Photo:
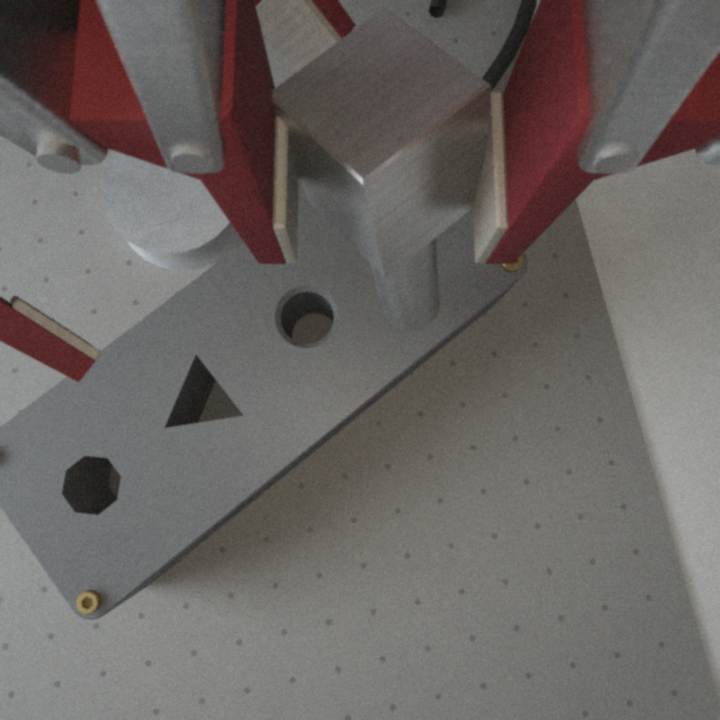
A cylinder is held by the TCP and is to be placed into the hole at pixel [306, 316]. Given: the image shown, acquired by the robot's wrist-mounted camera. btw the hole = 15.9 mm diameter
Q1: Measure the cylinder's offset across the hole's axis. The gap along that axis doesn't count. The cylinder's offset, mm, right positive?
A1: 30 mm

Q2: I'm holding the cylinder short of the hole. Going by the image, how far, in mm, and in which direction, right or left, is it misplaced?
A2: 30 mm, right

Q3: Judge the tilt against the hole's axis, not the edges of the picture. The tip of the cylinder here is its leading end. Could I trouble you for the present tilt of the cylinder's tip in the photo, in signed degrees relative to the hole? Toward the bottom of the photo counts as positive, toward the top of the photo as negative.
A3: +12.6°

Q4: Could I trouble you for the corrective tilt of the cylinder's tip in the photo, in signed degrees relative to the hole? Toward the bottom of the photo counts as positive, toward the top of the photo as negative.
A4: -12.6°

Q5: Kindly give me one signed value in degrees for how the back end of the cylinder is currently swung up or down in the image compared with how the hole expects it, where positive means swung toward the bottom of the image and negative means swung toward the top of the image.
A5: -12.6°

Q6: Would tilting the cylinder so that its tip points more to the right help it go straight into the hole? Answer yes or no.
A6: no

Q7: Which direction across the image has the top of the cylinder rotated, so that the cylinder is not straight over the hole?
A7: Left
